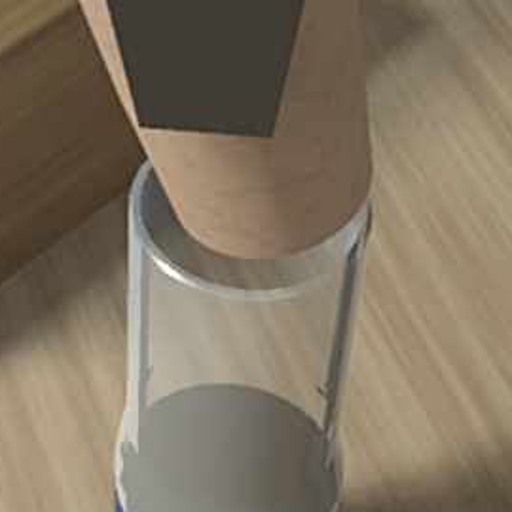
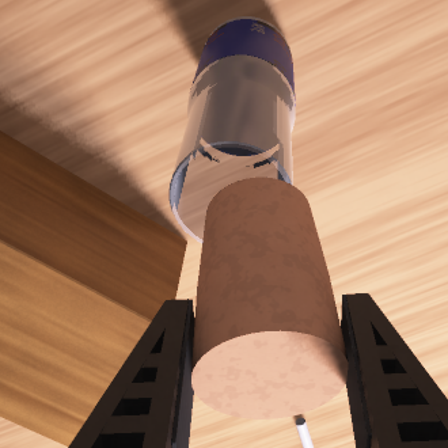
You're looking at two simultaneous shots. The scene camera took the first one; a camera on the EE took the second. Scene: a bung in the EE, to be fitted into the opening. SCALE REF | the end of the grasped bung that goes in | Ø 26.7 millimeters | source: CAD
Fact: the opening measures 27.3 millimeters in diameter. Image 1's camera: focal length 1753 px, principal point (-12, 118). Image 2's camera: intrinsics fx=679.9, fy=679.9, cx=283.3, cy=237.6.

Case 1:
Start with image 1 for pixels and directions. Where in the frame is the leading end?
(270, 178)
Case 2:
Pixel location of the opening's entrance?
(250, 204)
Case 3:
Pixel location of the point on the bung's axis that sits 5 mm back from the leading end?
(263, 150)
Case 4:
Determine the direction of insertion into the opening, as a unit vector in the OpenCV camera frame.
[0.05, 0.71, 0.71]
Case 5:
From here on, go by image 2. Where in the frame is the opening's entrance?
(231, 199)
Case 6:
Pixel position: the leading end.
(258, 217)
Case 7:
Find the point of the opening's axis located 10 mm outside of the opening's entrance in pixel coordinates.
(228, 221)
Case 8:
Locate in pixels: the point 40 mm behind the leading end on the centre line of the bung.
(270, 370)
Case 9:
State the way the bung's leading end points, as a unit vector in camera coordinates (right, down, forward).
[-0.08, -0.71, 0.70]
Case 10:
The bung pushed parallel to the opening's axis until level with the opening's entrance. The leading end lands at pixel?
(259, 191)
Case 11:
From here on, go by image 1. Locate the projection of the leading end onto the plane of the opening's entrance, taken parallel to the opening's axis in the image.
(264, 248)
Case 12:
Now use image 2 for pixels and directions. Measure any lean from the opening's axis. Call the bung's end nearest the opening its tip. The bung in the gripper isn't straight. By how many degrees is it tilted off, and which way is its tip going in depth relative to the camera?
13°, tip toward the camera
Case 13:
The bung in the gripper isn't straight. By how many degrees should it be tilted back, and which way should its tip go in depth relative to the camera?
13°, tip away from the camera
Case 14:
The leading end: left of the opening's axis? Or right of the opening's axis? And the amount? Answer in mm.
right, 6.6 mm
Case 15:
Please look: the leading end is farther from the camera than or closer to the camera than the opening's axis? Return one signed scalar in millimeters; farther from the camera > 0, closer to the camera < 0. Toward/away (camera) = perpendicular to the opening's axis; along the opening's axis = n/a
-2.9
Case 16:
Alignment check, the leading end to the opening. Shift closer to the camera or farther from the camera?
farther
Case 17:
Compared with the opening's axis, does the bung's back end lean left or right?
right
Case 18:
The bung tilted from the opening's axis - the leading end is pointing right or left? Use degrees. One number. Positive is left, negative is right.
5
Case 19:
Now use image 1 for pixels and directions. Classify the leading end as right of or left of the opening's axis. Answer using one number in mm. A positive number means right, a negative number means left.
2.2
